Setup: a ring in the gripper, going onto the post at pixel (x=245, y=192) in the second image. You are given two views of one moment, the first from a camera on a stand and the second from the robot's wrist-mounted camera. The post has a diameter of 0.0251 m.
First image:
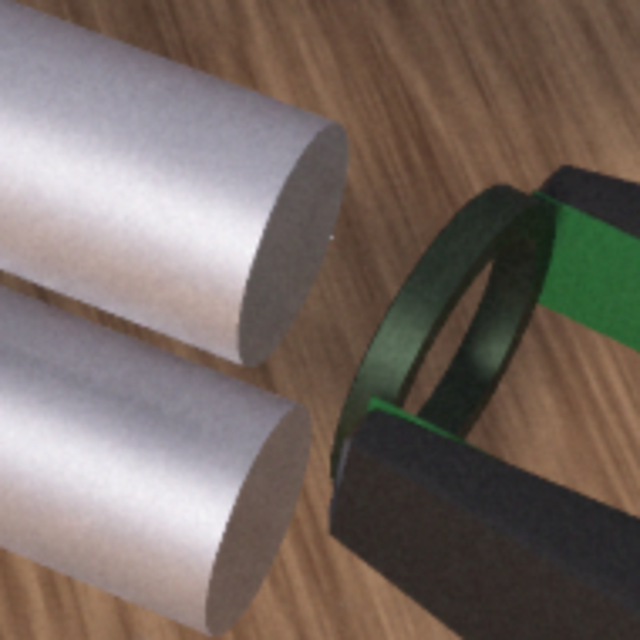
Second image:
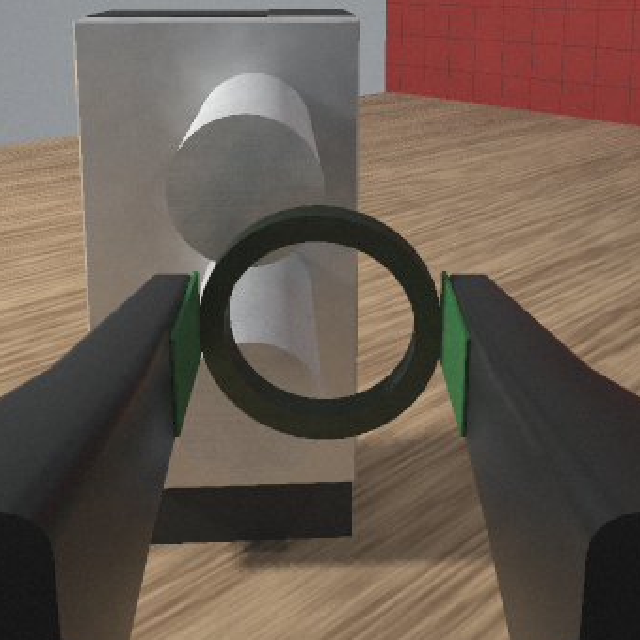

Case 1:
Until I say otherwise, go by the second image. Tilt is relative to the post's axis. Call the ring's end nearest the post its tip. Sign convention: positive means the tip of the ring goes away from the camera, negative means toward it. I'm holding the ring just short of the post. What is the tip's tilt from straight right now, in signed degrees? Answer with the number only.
-4

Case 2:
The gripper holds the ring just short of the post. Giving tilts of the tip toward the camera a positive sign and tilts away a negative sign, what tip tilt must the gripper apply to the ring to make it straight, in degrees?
-4°

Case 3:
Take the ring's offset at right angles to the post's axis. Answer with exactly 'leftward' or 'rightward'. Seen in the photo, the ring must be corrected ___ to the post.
leftward

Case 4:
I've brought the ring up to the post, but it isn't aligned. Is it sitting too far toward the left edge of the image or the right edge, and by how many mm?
The right edge, 11 mm

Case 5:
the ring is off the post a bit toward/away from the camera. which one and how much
away, 17 mm

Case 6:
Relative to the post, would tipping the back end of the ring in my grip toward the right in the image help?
Yes

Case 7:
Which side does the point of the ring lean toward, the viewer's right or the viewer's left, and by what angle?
The viewer's right, 7°

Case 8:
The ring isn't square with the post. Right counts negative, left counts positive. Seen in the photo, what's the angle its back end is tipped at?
7°
